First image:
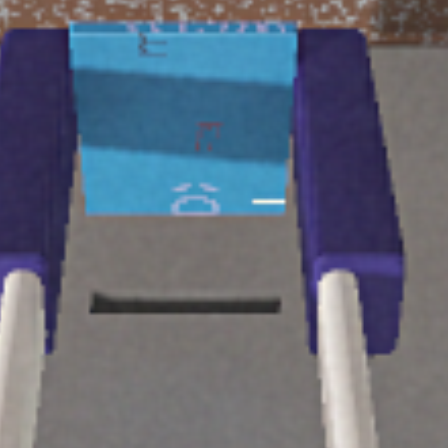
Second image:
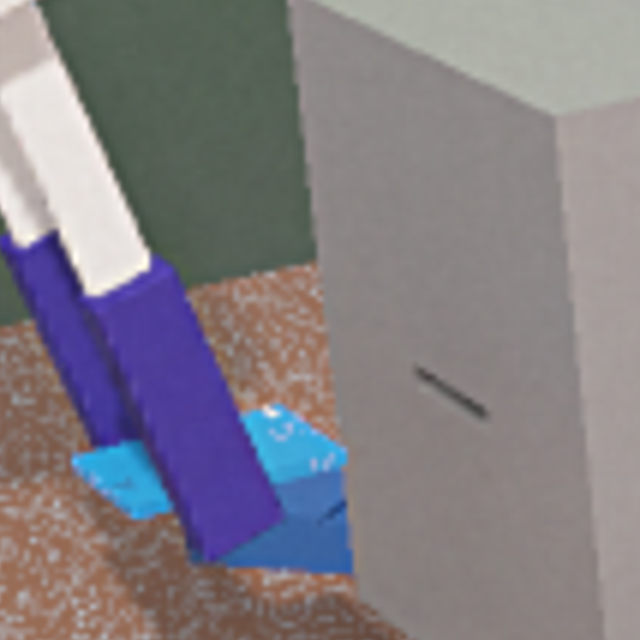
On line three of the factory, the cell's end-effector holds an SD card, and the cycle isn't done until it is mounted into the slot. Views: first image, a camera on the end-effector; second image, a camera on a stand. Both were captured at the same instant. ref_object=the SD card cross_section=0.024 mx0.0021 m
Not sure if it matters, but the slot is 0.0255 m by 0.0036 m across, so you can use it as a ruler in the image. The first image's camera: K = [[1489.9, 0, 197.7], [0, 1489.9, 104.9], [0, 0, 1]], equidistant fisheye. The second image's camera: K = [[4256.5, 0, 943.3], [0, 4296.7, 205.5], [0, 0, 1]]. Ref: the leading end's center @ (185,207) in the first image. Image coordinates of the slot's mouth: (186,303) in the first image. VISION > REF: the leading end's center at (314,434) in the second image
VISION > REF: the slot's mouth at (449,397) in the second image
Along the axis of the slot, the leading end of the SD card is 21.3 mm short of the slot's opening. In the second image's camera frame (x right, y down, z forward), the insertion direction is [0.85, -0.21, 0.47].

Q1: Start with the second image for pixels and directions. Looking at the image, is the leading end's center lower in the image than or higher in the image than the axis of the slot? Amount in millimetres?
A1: 0.3 mm lower

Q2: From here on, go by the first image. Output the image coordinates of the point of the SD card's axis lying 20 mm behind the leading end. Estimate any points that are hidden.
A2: (183,101)

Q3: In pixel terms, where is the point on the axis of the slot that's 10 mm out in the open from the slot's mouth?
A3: (185,261)

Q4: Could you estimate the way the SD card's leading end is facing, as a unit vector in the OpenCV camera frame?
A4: [0.00, 0.64, 0.76]

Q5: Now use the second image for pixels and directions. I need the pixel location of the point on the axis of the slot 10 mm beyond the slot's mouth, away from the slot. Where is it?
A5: (386,413)

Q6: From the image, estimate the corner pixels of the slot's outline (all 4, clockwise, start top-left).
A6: (412,362), (486,409), (488,432), (415,385)

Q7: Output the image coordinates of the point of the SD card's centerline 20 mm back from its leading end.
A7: (183,467)

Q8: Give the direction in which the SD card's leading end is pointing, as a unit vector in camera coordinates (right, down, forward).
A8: [0.85, -0.21, 0.47]

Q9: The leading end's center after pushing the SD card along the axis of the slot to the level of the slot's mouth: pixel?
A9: (450,399)

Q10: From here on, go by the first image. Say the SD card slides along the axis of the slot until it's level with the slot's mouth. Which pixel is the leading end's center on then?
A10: (186,301)
